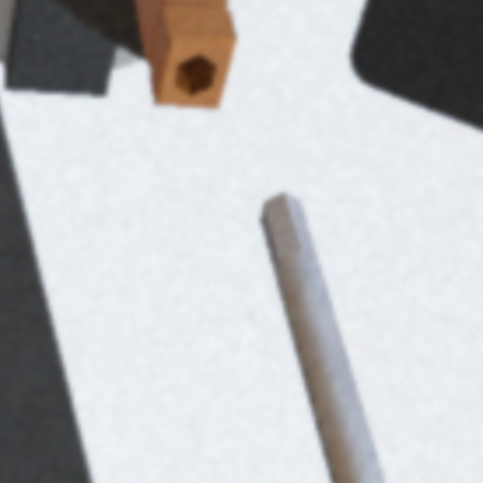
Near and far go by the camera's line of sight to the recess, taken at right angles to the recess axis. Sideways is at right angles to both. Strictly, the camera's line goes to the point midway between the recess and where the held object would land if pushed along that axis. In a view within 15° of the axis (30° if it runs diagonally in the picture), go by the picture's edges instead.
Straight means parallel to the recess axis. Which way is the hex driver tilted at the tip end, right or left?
Left

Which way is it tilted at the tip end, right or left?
left

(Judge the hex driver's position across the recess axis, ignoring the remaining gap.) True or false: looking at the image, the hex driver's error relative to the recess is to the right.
True

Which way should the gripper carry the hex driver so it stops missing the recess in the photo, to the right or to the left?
It should carry it to the left.

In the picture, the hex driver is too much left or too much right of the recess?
Too much right
